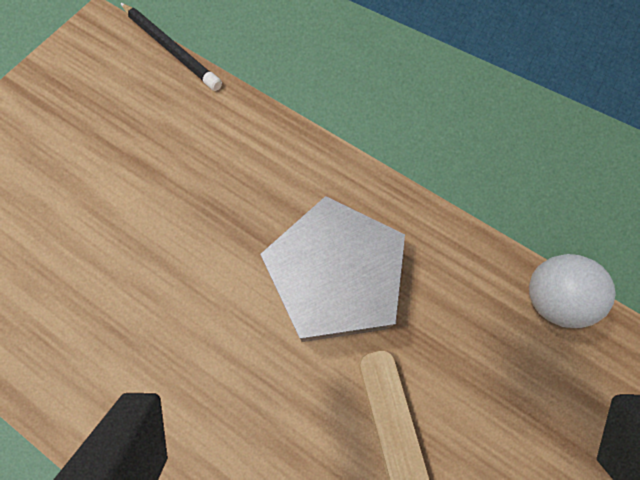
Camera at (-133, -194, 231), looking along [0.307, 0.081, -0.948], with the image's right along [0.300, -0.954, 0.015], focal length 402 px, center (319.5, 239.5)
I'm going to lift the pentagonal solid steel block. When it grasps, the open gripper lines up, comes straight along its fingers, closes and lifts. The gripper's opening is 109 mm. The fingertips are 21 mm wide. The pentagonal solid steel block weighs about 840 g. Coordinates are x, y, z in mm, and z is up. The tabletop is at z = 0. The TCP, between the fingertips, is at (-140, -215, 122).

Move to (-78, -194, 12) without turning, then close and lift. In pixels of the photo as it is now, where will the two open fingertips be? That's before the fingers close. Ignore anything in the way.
(246, 275) and (441, 276)

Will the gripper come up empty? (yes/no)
no

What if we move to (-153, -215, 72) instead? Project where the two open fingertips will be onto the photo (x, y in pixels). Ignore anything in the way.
(198, 449) and (505, 449)

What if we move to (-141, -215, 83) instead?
(203, 417) and (525, 417)

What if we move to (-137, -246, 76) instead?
(295, 433) and (605, 433)
